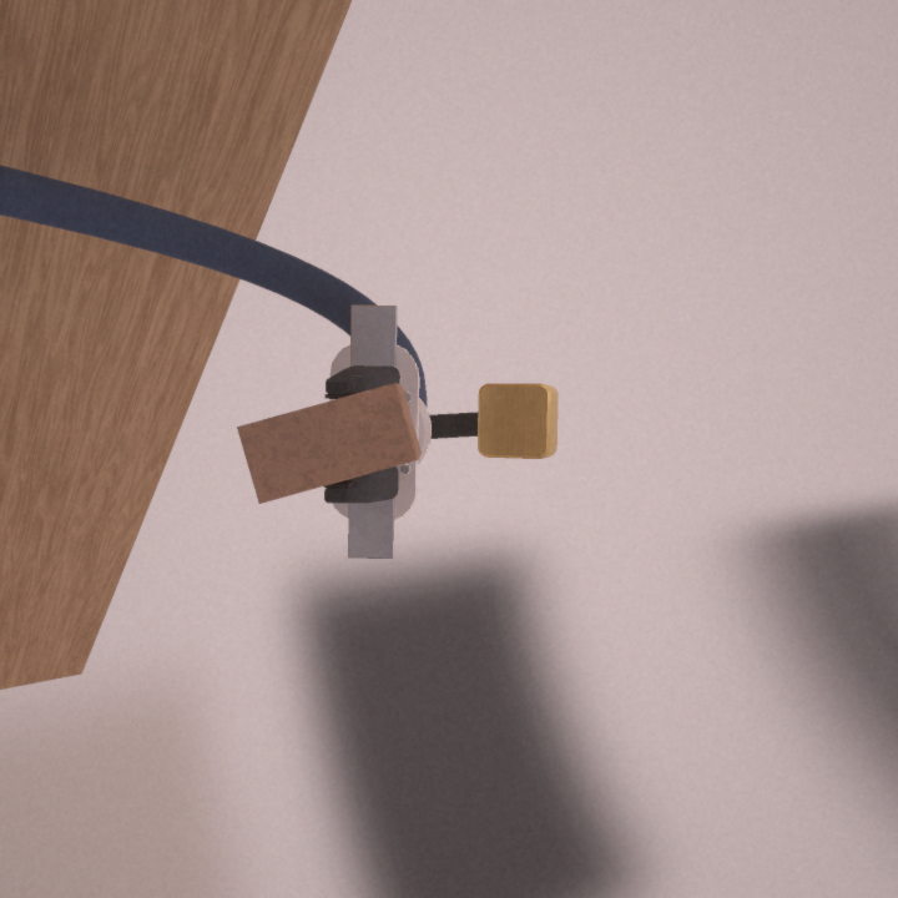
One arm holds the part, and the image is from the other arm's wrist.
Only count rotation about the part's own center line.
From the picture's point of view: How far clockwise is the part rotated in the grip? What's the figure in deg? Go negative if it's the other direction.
-17
